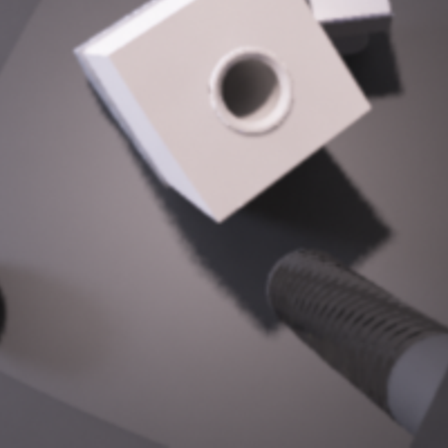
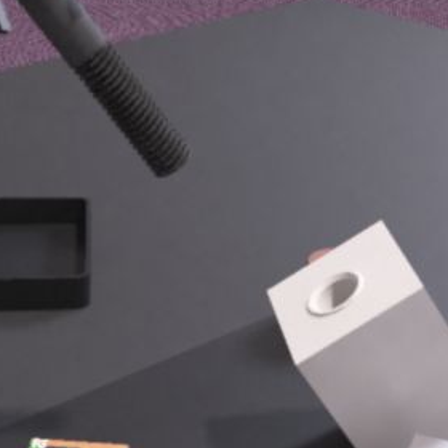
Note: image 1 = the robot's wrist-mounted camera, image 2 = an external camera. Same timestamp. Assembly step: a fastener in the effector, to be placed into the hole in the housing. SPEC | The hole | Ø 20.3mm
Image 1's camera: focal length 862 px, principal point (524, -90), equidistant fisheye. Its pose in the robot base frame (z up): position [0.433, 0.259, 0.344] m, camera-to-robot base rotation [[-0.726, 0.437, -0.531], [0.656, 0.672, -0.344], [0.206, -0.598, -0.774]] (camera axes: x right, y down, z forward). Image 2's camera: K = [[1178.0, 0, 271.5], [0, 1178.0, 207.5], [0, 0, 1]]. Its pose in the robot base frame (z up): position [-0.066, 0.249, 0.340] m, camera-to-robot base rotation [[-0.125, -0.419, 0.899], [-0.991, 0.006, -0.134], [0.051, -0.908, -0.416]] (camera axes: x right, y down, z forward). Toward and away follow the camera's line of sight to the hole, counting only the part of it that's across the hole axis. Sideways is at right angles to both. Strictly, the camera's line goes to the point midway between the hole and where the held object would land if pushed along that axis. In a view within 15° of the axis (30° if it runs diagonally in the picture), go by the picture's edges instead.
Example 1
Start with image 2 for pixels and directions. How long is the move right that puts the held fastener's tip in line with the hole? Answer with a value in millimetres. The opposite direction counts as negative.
26.0
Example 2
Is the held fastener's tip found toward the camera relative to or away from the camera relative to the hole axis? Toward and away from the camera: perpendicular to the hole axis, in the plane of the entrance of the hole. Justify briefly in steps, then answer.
Image 2: tip at (173, 163), hole at (334, 291)
Image 1: tip at (305, 287), hole at (252, 90)
Let g be the gap along the axis, d the offset away from image 2's camera, and s the offset to the right in image 2
s ≈ -26.0 mm
In image 2 it looks 85.2 mm out along the axis: 0.85 g + 0.53 d + 0.02 s = 85.2
In image 1 it looks 17.4 mm out along the axis: 0.28 g - 0.64 d - 0.72 s = 17.4
Solving: g = 78.2 mm, d = 36.3 mm
Final answer: Away
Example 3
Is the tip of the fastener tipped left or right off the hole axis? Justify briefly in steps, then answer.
Tip at (173, 163)
50 mm back along its center line: (105, 75)
If it were straight, that would be at (109, 73)
The difference has a component of 4.8 px left
At about 2.39 px/mm, that's 4.8 / 2.39 = 2.0 mm
Its back end leans asin(2.0 / 50) = 2° that way, so its tip points right
Final answer: Right
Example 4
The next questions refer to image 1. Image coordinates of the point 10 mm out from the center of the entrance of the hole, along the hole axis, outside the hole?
(261, 92)
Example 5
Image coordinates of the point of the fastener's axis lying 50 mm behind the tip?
(403, 361)
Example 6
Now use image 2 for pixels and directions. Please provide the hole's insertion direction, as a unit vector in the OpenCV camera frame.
[0.50, 0.74, 0.45]
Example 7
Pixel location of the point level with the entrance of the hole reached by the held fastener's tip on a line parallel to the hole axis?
(263, 290)
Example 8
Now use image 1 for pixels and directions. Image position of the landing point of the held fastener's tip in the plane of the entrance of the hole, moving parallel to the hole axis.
(221, 225)
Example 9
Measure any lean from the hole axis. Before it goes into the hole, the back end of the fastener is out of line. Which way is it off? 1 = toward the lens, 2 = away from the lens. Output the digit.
2
